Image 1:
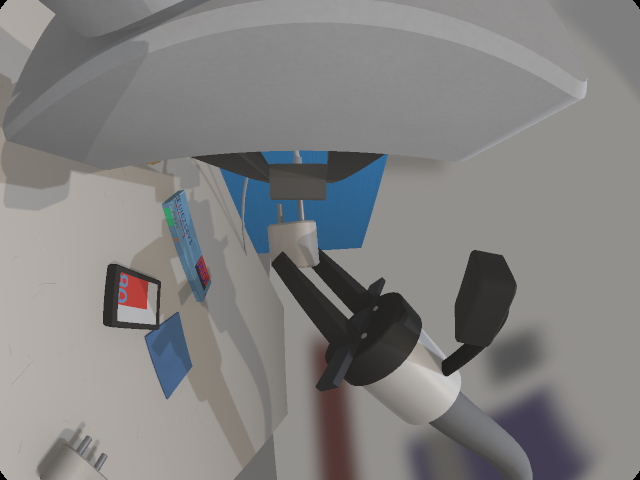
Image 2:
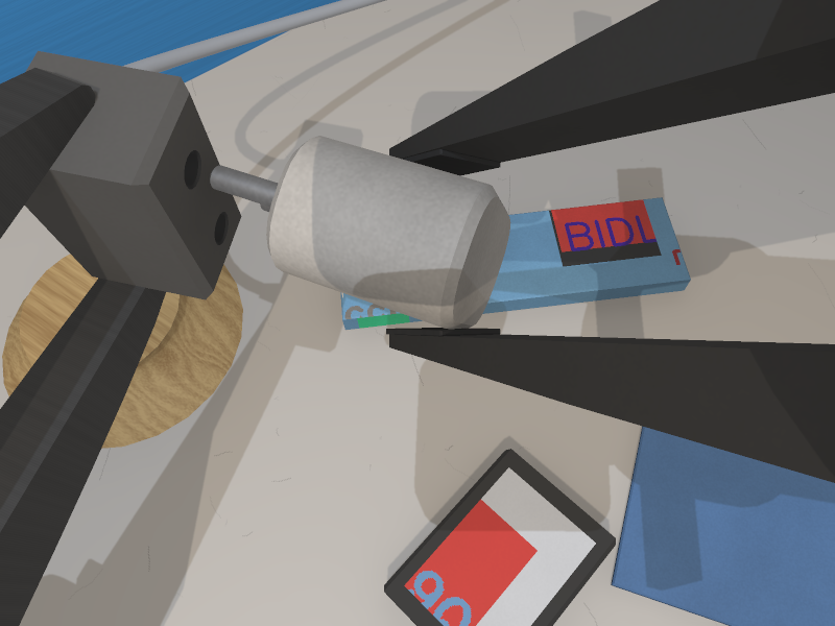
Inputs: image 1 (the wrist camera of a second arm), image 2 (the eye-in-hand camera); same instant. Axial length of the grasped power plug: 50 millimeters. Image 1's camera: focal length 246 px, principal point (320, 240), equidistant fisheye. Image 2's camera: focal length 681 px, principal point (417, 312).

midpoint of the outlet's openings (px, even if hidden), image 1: (296, 199)
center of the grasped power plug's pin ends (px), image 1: (289, 201)
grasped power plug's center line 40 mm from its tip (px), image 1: (293, 253)
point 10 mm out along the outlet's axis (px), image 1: (296, 212)
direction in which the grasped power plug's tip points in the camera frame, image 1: [-0.09, -1.00, -0.01]
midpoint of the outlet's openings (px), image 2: (208, 201)
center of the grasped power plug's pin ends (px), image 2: (241, 188)
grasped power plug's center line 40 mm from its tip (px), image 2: (433, 250)
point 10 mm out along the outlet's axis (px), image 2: (262, 211)
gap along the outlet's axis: 2.2 mm
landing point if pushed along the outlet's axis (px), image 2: (230, 186)
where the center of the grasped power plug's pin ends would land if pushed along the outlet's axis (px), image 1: (289, 199)
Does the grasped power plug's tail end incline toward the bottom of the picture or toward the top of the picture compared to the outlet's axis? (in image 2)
down
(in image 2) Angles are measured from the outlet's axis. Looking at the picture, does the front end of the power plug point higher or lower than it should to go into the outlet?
higher
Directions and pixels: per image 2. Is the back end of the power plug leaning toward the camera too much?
Yes
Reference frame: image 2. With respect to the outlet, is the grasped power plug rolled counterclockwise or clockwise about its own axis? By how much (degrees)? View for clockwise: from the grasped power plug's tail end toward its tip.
counterclockwise, 24°
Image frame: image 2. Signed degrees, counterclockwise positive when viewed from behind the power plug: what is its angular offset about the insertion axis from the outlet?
+24
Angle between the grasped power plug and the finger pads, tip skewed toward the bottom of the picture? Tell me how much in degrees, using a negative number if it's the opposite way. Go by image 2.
-19
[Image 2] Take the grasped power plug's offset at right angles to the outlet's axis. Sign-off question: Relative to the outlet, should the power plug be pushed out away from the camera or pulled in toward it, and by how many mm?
In toward the camera, 9.5 mm
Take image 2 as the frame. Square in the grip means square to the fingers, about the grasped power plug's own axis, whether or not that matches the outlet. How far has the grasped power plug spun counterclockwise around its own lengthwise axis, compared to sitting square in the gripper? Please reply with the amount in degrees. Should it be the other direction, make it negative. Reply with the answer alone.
-3
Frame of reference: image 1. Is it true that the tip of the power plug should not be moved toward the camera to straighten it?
No
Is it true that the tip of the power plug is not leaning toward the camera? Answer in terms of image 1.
Yes
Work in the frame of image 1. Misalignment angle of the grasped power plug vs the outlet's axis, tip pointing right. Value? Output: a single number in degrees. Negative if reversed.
-5
